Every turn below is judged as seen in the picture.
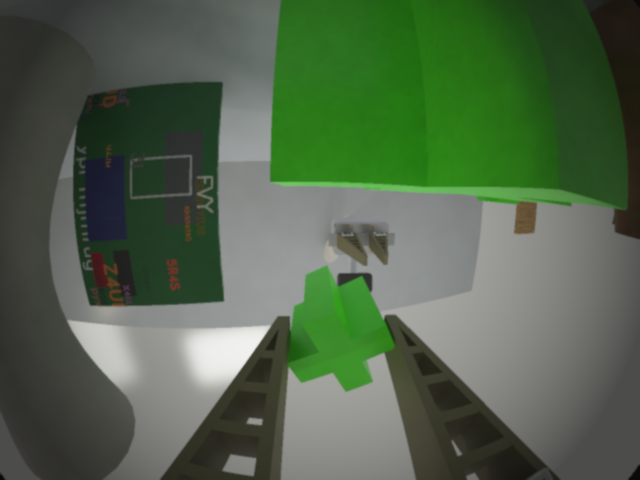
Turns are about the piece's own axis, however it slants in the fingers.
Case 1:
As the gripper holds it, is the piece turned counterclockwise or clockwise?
counterclockwise

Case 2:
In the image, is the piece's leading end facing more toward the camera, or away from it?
away
